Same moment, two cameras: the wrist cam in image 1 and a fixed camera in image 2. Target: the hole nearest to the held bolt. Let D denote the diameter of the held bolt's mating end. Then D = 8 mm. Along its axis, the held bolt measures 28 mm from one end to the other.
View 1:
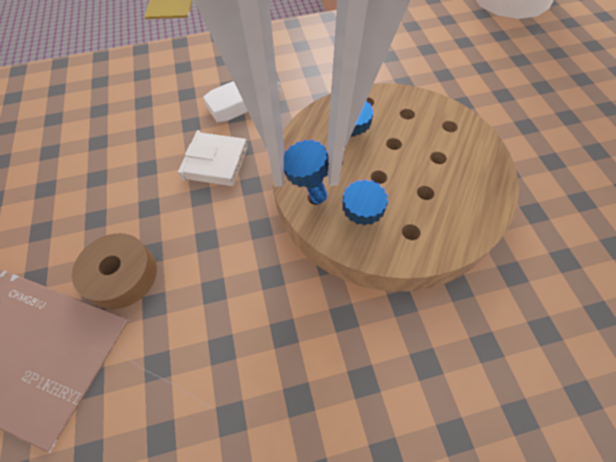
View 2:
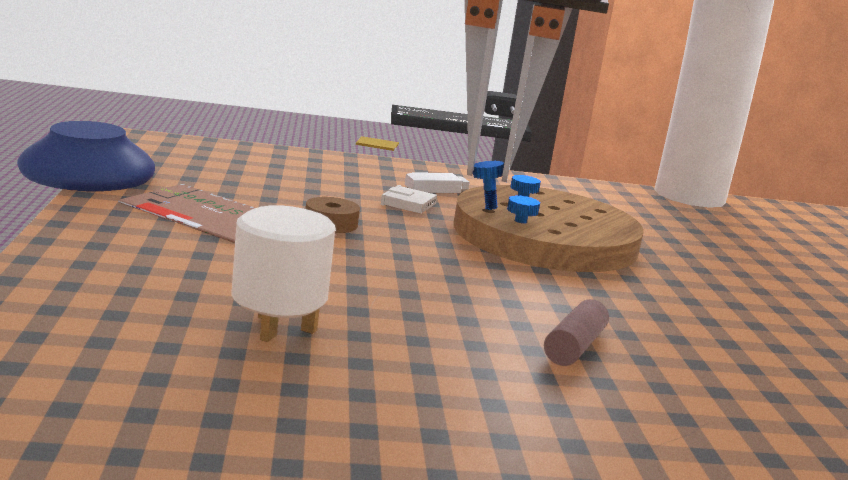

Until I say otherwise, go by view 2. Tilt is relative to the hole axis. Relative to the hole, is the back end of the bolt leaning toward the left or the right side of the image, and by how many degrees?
Toward the left side, 13.2 degrees
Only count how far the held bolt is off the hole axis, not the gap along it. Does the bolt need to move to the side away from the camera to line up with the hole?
Yes
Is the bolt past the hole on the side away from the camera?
No
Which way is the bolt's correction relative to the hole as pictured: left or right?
Left
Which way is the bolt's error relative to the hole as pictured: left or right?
Right
